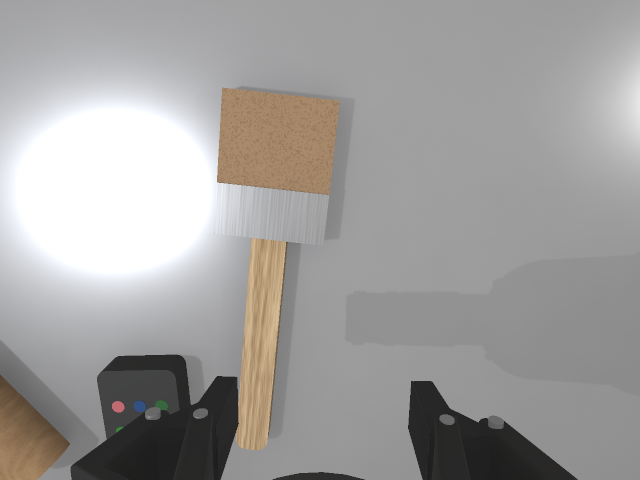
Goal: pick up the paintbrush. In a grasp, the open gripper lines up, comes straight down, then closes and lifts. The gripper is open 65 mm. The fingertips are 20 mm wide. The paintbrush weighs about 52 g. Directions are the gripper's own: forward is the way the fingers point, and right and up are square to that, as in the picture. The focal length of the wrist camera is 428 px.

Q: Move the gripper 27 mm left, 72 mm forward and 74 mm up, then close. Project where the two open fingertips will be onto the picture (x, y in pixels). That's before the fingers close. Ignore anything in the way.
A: (210, 187) and (338, 189)

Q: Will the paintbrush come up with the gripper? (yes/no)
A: yes
